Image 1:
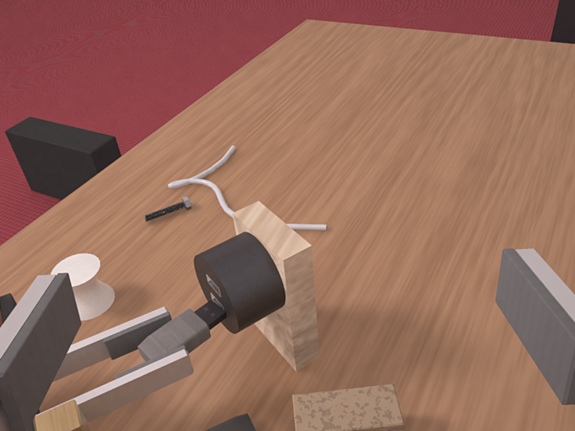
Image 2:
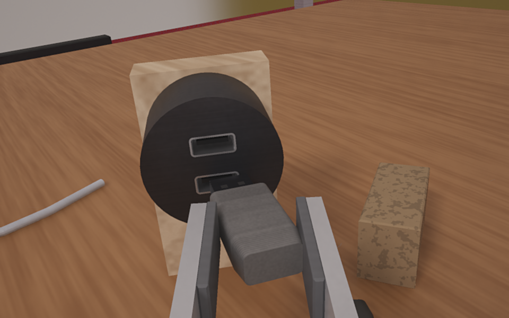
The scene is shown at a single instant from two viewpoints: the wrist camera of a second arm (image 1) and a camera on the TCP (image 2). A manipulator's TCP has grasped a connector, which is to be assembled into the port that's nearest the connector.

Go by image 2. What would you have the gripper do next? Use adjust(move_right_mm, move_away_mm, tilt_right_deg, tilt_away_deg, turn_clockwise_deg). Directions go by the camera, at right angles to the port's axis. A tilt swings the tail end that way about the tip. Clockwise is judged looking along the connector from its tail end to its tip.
adjust(-3.3, -0.2, -9, -1, -1)
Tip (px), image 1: (219, 308)
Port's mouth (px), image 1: (217, 303)
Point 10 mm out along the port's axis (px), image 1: (200, 313)
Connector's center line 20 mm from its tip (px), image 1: (186, 331)
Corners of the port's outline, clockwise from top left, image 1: (210, 292), (223, 307), (224, 314), (212, 299)
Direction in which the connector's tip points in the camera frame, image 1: [0.72, -0.48, 0.51]
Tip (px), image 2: (228, 182)
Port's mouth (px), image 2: (217, 182)
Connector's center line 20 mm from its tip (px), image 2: (247, 215)
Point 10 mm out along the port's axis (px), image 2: (220, 198)
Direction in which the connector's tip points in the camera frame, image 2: [-0.30, -0.40, 0.87]
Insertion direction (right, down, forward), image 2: [-0.15, -0.42, 0.89]
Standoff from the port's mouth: 1 mm
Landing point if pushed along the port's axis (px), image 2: (228, 181)
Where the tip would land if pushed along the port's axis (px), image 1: (220, 307)
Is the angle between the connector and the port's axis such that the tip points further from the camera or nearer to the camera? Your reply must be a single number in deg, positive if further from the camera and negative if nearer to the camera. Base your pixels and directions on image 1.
6
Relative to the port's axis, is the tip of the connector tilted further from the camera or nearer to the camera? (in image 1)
Further
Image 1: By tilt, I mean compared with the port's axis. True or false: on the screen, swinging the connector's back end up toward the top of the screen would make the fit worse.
False
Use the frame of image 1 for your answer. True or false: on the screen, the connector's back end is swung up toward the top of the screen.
False
